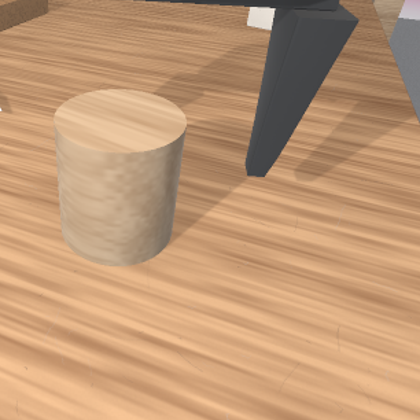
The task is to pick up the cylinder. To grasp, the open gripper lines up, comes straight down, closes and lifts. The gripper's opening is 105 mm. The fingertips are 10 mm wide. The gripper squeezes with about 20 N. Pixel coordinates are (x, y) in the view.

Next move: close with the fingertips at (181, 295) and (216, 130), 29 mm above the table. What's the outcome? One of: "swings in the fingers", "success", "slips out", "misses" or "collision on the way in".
misses
